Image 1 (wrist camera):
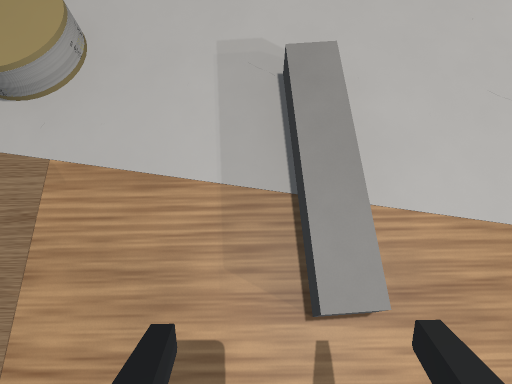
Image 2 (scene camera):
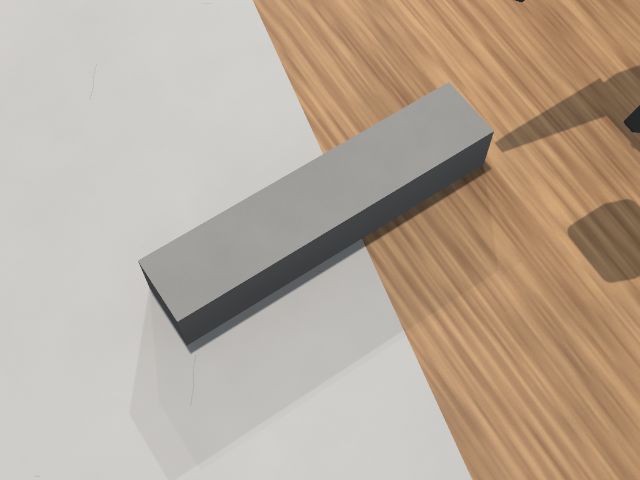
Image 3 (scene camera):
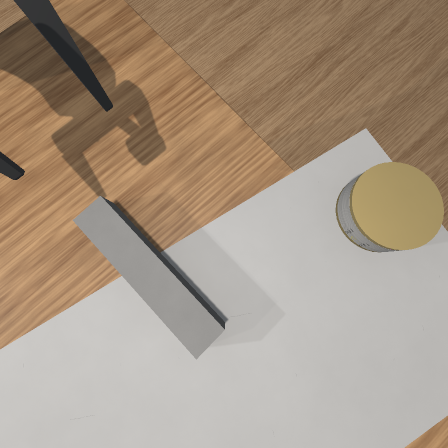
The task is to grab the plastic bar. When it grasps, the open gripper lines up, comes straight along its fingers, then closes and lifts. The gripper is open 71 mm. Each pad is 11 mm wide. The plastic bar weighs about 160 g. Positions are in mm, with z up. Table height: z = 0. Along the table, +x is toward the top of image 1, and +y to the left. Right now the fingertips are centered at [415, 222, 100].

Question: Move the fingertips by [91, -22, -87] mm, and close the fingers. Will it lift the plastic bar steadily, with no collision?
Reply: Yes
